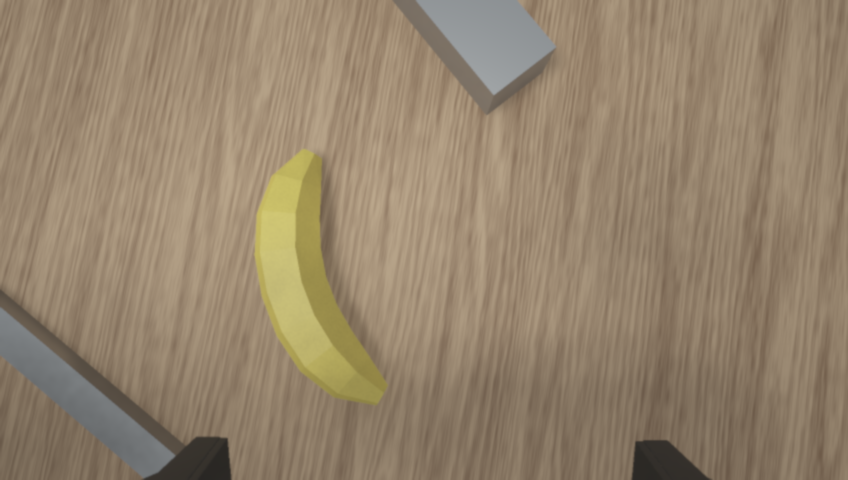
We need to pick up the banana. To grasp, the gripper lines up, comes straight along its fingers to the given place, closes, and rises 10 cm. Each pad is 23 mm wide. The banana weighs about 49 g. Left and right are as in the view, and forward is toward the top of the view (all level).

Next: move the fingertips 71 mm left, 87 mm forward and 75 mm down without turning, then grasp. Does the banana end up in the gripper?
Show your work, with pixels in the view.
Open fingertips: (159, 203) and (392, 203)
Their height above the table: 8 mm
Way in: clear.
The fingers overlap it by 21 mm from their tips.
Width at the pads: 29 mm
Once gripped, the pads press on it about 5° from head-on.
Weight: about 49 g
Center of mass: (305, 283)
The pads can hold that.
Answer: Yes.

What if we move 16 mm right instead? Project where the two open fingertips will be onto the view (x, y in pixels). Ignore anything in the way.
(290, 476) and (690, 479)
